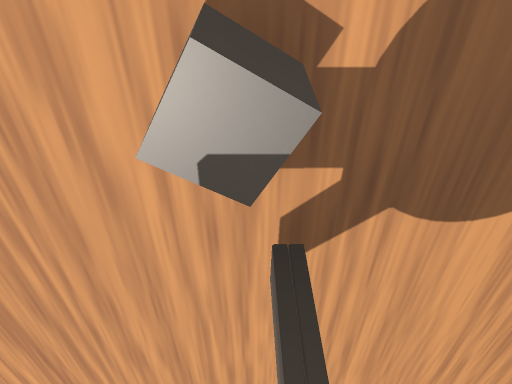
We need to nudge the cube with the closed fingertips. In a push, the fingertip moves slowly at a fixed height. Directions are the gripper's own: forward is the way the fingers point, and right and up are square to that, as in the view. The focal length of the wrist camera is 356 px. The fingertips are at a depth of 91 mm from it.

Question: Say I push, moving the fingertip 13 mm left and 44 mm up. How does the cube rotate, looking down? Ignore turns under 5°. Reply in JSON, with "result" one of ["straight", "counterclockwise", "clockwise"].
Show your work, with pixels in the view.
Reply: The push goes from (286, 261) to (229, 98).
In the view, it goes mostly up.
The center of mass is at (227, 106). Projected to the push's height, it's at (228, 98).
The push's line passes through the center of mass.
Pushing up, through the center of mass, slides it with almost no turn.
Answer: {"result": "straight"}

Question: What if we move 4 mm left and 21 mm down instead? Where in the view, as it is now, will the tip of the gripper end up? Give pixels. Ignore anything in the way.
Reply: (268, 309)

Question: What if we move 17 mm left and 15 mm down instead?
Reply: (220, 296)
